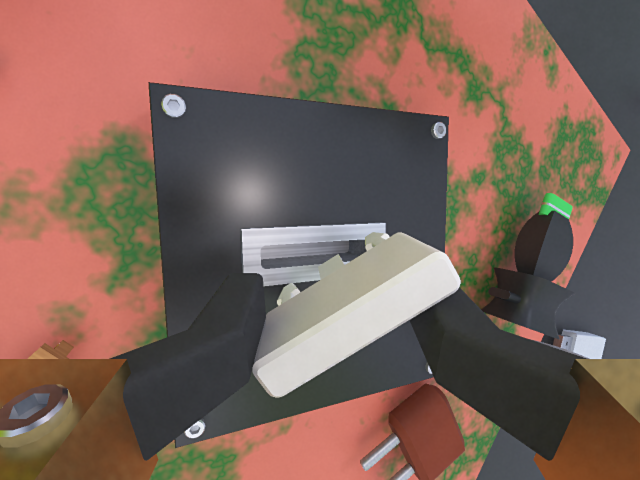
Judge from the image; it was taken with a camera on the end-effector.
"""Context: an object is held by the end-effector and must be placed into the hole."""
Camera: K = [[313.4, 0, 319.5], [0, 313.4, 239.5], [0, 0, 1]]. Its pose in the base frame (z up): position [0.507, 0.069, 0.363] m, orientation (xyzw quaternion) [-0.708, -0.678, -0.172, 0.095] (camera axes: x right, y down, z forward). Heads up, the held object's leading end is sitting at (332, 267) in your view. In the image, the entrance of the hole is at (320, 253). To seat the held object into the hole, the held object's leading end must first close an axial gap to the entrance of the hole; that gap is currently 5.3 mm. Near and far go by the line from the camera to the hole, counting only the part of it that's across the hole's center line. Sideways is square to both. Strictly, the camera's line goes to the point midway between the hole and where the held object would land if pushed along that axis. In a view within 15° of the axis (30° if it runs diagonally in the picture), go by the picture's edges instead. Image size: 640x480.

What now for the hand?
Swing the object's back end 11° up in the image and 15° away from the camera, pivoting on its leading end. Turn it 32° clockwise, as seen from its back end. Move the object 0.26 cm up in the image and 0.30 cm toward the camera. Then guide it straight in.
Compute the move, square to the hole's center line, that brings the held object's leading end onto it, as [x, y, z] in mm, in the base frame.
[-3.6, -1.6, 0.0]
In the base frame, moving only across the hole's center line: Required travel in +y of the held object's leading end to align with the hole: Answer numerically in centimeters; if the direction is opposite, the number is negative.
-0.16
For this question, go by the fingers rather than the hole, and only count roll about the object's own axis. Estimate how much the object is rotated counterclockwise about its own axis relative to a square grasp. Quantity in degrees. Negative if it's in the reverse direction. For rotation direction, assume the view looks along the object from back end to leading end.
32
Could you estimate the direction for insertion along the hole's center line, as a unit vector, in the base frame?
[0.00, 0.00, -1.00]
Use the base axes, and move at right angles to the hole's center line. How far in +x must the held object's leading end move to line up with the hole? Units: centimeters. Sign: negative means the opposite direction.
-0.36
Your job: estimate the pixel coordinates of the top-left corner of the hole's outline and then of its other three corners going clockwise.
(260, 245), (372, 238), (372, 259), (261, 269)
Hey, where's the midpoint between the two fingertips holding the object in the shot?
(337, 297)
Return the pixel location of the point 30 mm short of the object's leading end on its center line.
(348, 306)
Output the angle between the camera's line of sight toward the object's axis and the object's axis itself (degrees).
17°
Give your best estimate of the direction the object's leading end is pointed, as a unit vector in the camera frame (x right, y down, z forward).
[-0.07, -0.18, 0.98]
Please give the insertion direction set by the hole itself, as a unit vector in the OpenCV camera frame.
[-0.37, -0.10, 0.92]
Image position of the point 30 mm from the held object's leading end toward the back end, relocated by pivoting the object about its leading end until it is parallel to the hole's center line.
(392, 293)
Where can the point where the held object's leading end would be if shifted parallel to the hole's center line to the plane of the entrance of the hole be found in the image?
(325, 264)
